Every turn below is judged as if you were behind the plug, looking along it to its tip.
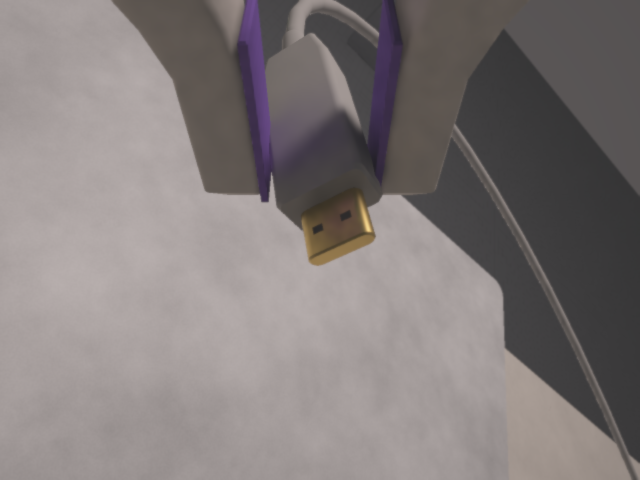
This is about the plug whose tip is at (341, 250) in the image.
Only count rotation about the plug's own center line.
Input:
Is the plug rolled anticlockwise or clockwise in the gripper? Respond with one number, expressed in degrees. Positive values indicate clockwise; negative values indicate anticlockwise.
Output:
29.1
